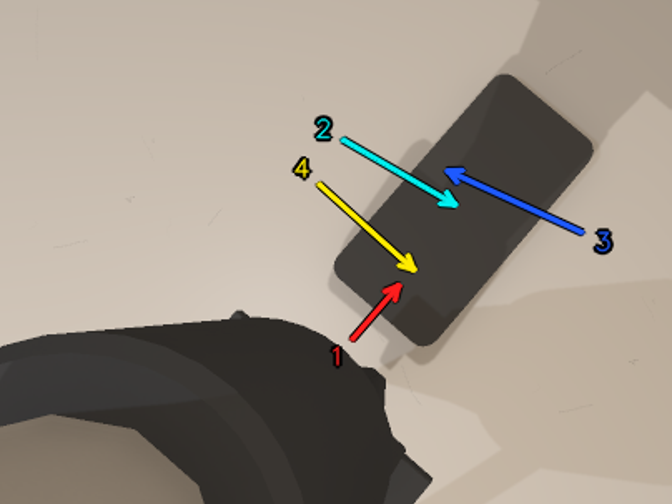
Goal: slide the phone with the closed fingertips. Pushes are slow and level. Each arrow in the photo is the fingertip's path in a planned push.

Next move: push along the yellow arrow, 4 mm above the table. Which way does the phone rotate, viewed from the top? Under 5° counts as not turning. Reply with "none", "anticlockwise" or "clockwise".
anticlockwise
